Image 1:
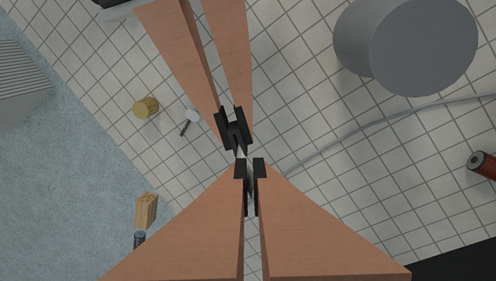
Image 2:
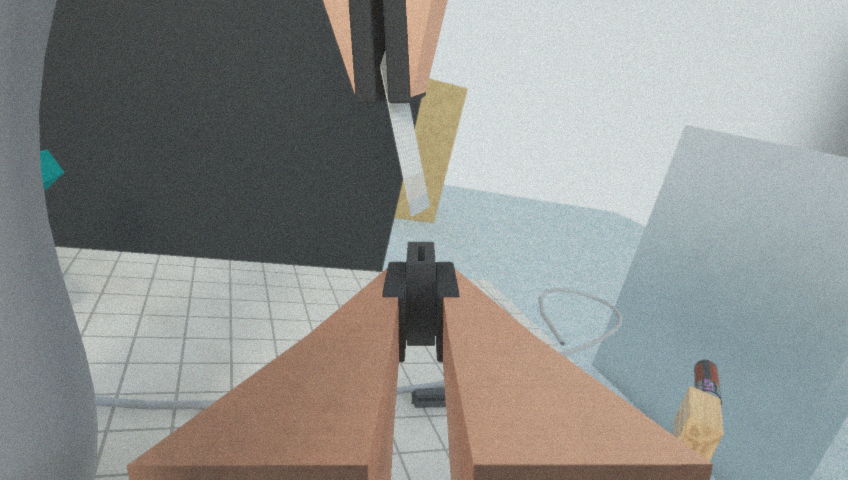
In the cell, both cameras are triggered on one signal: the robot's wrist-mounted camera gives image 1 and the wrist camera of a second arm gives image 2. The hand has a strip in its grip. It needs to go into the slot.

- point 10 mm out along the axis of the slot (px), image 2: (420, 217)
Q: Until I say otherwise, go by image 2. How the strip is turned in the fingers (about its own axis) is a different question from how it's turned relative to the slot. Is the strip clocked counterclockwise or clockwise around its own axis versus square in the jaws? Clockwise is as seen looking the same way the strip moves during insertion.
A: clockwise
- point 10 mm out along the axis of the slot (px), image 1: (236, 149)
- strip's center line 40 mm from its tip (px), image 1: (252, 186)
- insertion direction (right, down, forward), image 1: [0.01, -0.31, 0.95]
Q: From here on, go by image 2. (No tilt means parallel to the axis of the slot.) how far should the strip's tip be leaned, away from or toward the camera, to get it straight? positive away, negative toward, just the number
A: +5°
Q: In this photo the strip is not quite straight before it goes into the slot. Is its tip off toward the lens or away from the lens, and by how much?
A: Toward the lens, 5°
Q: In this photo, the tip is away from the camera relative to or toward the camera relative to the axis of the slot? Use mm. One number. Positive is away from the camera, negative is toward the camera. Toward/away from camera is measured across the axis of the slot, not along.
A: 2
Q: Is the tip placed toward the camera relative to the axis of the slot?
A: no
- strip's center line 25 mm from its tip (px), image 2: (401, 118)
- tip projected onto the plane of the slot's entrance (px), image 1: (238, 147)
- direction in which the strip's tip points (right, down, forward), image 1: [-0.21, -0.34, 0.92]
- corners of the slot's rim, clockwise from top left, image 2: (418, 244), (423, 244), (423, 260), (417, 260)
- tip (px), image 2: (420, 211)
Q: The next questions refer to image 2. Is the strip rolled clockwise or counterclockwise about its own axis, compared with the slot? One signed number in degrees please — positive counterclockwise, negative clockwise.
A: -24
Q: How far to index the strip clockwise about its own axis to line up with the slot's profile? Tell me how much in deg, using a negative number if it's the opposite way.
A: -24
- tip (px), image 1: (237, 153)
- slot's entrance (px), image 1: (237, 144)
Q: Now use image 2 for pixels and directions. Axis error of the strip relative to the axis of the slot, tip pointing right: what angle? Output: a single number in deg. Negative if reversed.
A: 11
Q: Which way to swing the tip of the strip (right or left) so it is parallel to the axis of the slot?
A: left
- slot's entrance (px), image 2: (420, 252)
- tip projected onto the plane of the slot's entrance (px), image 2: (420, 249)
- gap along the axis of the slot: 11 mm
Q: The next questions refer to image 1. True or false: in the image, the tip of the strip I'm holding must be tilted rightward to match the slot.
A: True
